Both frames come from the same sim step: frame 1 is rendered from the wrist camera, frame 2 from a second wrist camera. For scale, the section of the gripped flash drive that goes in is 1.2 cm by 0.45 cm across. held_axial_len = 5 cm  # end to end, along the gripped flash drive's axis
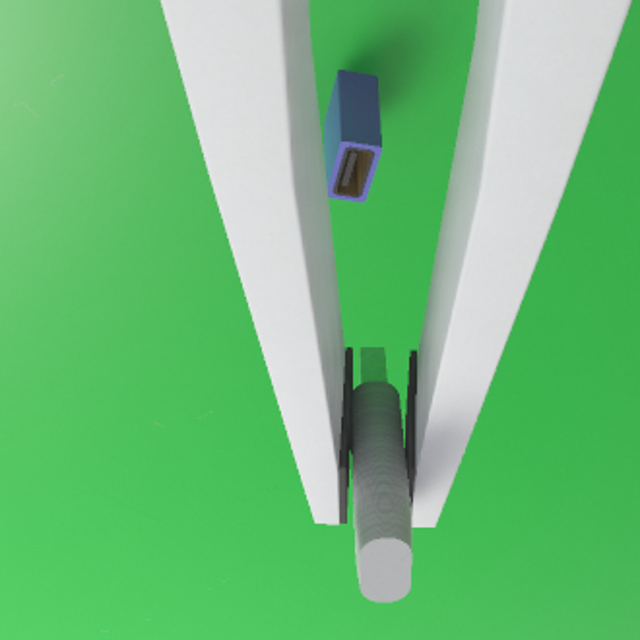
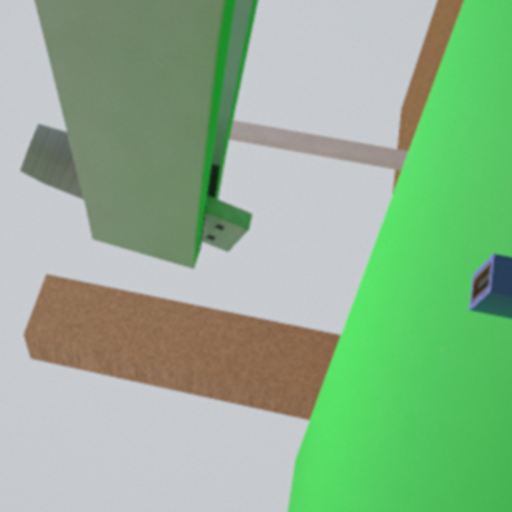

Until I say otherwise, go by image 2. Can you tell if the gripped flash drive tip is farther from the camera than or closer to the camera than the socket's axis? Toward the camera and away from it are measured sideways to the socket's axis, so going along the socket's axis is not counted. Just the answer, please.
closer

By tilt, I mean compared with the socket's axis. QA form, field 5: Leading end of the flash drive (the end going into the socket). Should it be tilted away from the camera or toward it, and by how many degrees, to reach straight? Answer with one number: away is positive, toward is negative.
-17°

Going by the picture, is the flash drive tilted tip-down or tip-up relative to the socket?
tip-down

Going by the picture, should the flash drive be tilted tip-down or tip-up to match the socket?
tip-up

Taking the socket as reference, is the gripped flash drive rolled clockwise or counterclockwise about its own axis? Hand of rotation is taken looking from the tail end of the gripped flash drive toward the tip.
counterclockwise
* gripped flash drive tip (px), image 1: (372, 374)
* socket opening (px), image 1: (353, 172)
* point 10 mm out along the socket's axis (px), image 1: (355, 208)
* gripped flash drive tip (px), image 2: (240, 233)
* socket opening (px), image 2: (481, 282)
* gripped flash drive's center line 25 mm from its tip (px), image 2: (137, 191)
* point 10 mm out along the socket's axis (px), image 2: (435, 273)
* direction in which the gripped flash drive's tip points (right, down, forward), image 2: [0.92, 0.37, 0.16]
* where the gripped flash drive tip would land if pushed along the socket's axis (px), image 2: (485, 281)
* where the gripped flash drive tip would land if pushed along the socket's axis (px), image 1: (360, 160)
